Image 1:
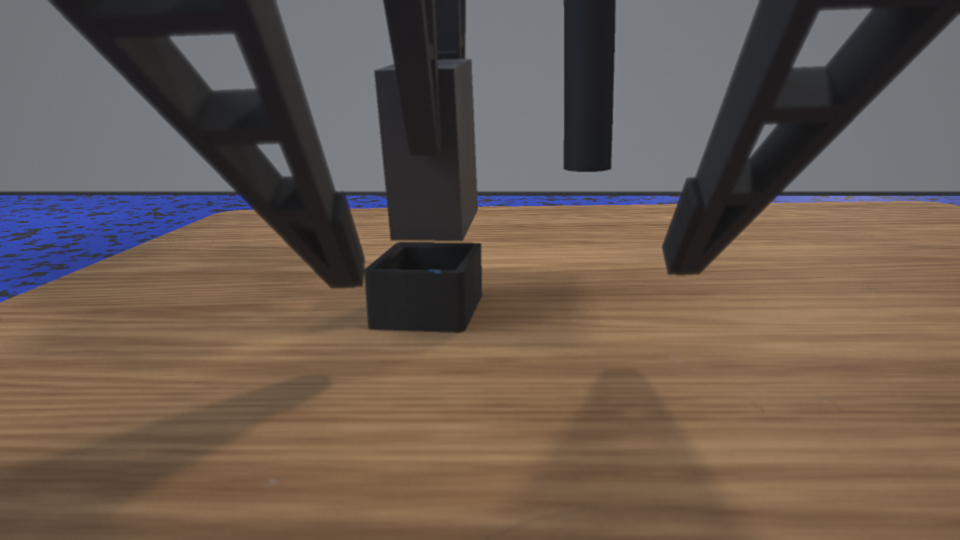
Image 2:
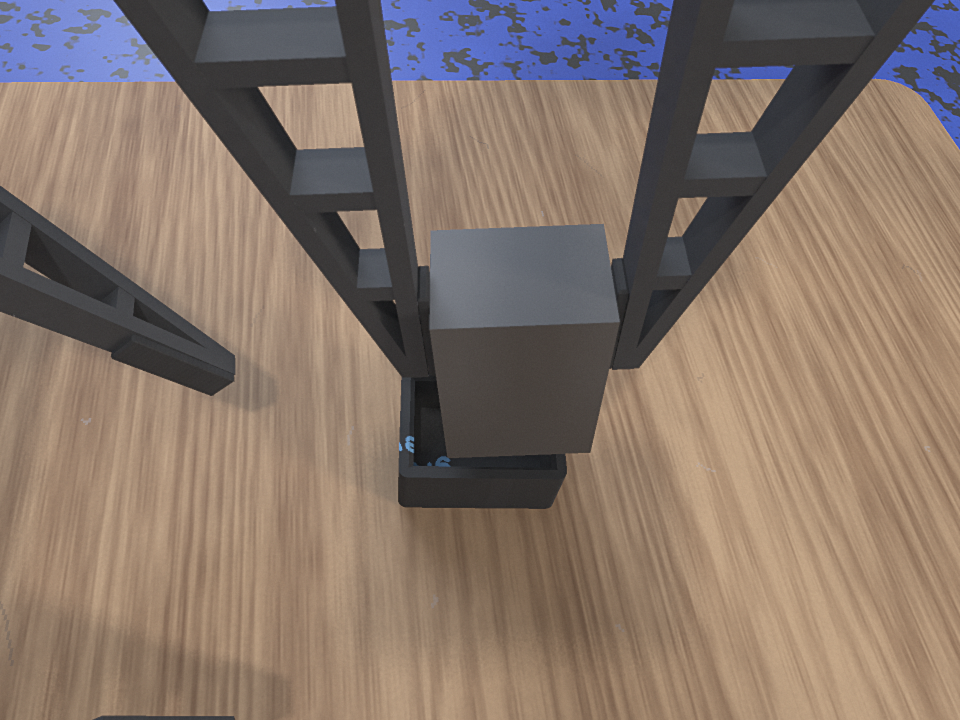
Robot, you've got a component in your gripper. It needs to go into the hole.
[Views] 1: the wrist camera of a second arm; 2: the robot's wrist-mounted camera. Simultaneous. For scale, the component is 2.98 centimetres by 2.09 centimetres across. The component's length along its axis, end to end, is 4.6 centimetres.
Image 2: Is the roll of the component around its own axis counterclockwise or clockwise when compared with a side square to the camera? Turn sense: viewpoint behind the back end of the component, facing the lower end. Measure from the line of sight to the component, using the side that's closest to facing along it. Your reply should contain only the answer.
Counterclockwise

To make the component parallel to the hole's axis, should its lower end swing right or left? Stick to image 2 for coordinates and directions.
Left

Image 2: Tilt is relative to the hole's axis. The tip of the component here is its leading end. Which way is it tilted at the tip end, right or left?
right

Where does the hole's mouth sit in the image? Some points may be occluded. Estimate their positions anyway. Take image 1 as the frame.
[427, 255]

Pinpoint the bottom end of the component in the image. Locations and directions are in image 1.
[437, 224]

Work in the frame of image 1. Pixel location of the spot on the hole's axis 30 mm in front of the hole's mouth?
[422, 153]

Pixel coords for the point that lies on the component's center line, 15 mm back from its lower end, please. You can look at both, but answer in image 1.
[433, 175]

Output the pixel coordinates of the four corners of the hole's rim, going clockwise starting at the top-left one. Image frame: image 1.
[376, 268], [404, 244], [470, 244], [453, 269]

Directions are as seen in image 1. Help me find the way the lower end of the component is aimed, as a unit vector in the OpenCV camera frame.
[0.04, 0.93, 0.37]

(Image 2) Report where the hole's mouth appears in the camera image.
[482, 421]

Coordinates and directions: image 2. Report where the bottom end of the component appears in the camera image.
[516, 411]

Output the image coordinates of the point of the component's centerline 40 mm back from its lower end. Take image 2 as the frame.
[519, 297]

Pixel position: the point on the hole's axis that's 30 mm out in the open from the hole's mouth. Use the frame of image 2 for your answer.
[497, 347]

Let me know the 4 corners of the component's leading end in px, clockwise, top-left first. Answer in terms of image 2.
[446, 373], [580, 368], [590, 452], [447, 458]

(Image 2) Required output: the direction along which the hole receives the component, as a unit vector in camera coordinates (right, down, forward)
[-0.10, 0.54, 0.83]

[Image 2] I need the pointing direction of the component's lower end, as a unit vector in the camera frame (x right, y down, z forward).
[0.02, 0.55, 0.84]

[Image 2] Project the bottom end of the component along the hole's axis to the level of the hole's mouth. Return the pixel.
[511, 429]

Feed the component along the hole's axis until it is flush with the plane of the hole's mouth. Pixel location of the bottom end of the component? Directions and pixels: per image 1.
[437, 250]

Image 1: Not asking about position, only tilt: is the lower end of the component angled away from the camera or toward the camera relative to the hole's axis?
Away

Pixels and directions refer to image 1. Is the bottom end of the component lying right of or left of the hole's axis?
Right

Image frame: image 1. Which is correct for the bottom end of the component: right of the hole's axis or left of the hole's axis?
Right
